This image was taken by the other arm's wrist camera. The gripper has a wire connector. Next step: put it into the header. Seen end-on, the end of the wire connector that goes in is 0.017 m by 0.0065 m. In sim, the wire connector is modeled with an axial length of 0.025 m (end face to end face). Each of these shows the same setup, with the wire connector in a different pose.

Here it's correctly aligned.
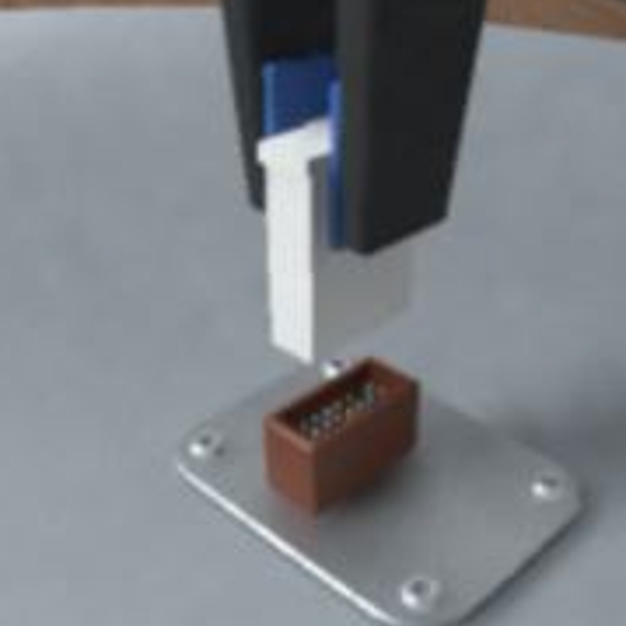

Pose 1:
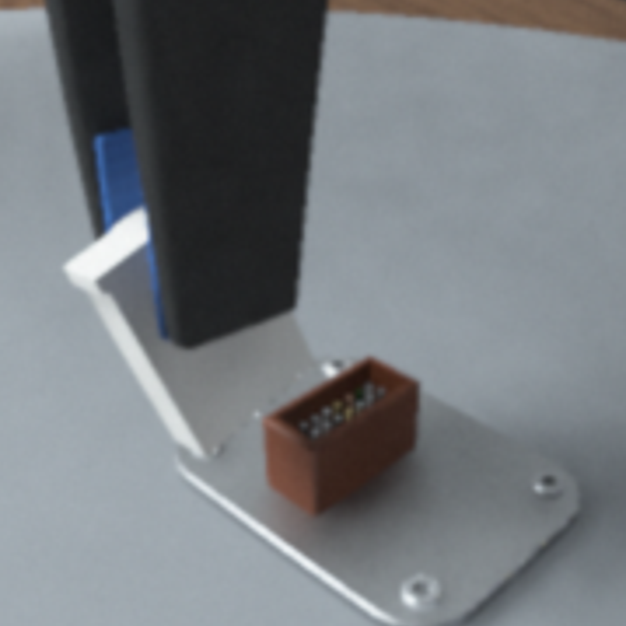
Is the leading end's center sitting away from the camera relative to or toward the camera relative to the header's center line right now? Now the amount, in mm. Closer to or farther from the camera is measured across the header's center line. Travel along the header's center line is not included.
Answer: toward, 9.4 mm
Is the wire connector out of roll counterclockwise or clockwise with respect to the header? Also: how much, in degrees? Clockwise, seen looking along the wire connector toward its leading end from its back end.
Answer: clockwise, 3°
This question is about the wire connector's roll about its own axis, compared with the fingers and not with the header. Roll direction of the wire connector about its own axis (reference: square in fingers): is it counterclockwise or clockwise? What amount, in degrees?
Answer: counterclockwise, 8°
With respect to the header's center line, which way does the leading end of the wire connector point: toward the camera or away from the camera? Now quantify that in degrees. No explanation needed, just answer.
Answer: away, 1°
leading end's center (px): (246, 402)

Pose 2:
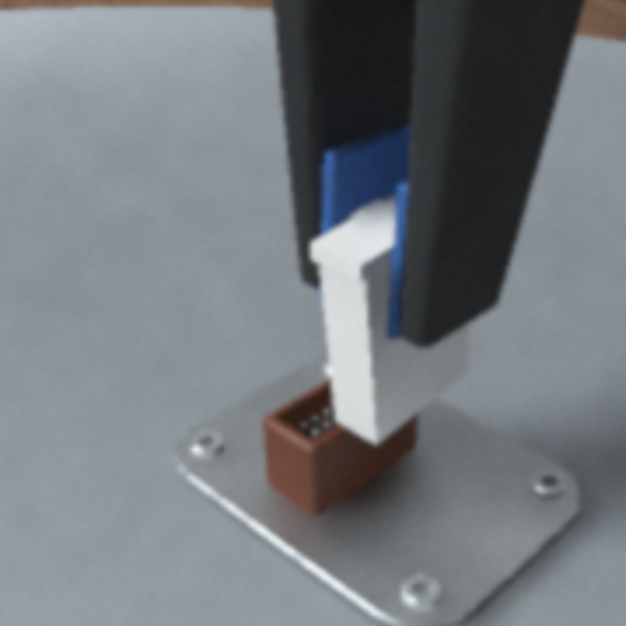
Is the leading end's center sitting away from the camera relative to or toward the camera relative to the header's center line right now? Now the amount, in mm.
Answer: toward, 3.1 mm
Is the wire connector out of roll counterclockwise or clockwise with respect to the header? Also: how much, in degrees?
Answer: 0°
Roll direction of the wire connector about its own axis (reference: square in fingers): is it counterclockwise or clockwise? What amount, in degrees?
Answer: 0°
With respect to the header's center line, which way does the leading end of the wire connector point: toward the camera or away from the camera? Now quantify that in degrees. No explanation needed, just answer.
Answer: away, 4°
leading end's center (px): (403, 397)

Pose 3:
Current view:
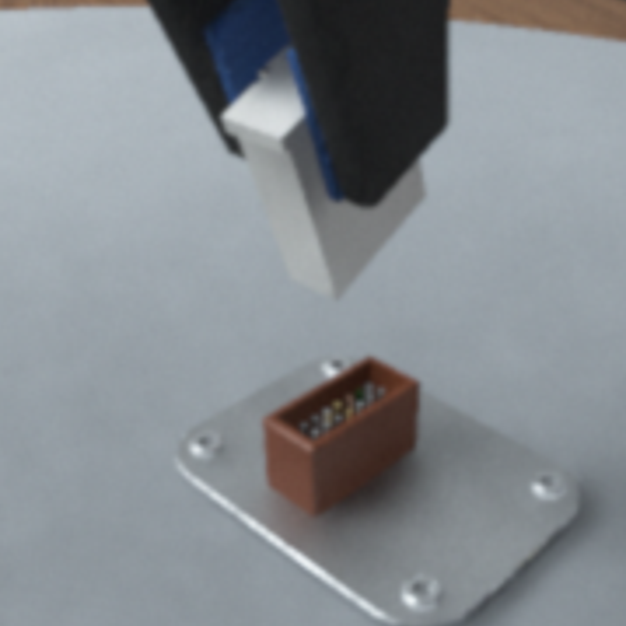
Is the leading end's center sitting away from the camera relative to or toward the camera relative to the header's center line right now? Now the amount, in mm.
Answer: toward, 1.6 mm
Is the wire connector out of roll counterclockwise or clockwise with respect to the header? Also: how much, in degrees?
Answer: counterclockwise, 6°
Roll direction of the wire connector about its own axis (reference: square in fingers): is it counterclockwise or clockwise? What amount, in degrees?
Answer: 0°
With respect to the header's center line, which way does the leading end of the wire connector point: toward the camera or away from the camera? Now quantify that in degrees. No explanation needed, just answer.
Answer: away, 23°
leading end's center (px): (360, 237)

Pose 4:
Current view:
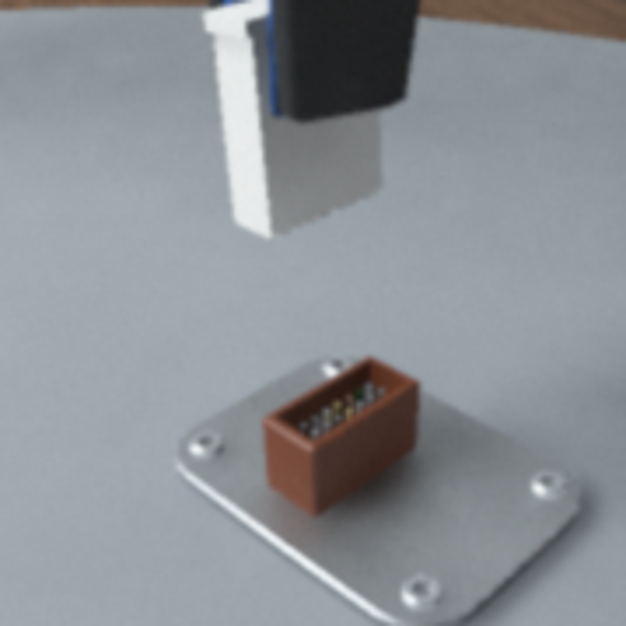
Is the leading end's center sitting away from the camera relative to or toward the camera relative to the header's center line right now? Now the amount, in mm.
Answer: away, 4.8 mm
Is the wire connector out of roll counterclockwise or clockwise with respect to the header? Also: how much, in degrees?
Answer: clockwise, 4°
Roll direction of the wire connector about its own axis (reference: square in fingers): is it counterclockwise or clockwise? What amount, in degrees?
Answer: counterclockwise, 13°
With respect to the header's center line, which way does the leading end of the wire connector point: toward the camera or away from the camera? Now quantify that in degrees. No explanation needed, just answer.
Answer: 0°
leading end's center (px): (311, 207)

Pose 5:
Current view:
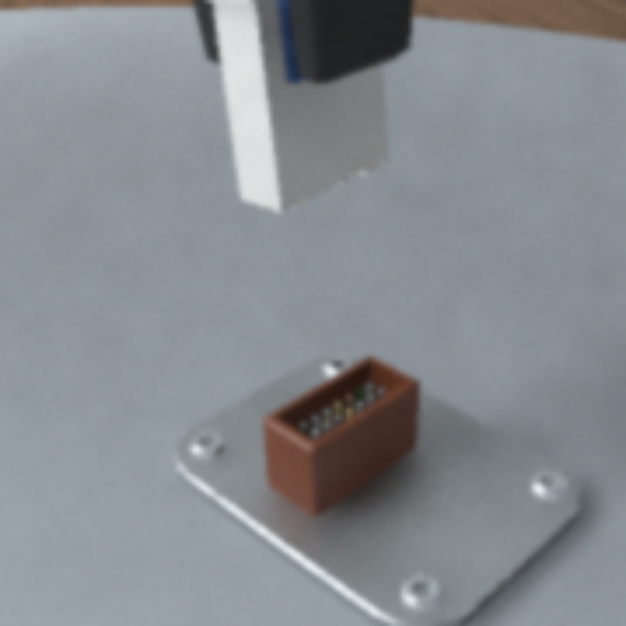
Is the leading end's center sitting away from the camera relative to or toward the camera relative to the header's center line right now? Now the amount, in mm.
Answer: away, 3.1 mm
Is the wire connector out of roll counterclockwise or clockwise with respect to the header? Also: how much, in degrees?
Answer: 0°
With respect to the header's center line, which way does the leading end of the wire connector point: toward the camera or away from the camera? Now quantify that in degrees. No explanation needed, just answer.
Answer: 0°
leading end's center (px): (317, 180)

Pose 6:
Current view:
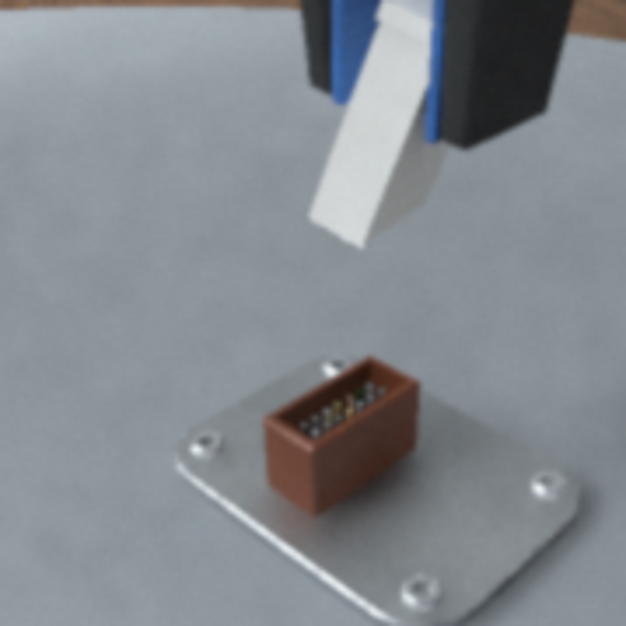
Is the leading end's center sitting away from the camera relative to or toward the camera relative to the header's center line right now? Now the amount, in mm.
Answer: toward, 0.8 mm
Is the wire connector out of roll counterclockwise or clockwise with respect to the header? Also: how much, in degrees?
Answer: counterclockwise, 16°
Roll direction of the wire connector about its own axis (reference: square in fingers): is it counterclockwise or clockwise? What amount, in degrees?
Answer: counterclockwise, 16°
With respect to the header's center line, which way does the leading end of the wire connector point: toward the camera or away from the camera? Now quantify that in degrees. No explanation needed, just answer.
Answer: away, 4°
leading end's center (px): (370, 211)

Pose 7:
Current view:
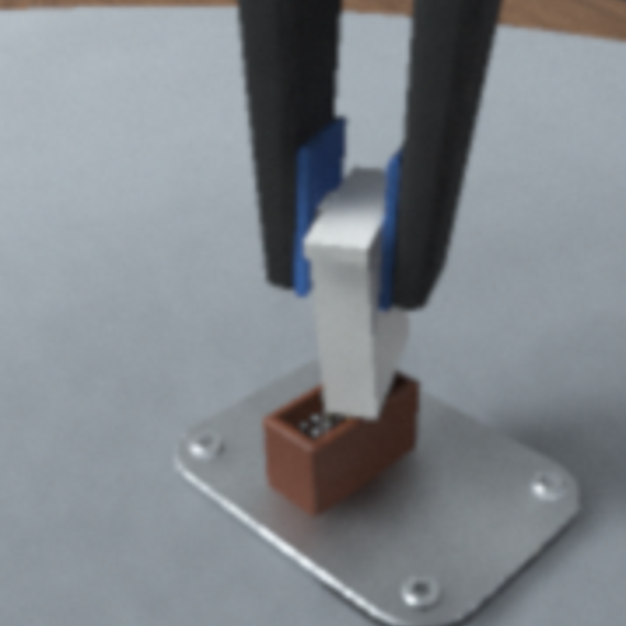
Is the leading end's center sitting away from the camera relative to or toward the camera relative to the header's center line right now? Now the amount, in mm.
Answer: away, 4.0 mm
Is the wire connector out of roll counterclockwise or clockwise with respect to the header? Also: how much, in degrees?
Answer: counterclockwise, 28°
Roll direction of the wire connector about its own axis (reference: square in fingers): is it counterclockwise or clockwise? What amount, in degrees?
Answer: 0°
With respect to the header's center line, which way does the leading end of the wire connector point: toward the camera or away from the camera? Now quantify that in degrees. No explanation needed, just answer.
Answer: away, 4°
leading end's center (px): (369, 374)
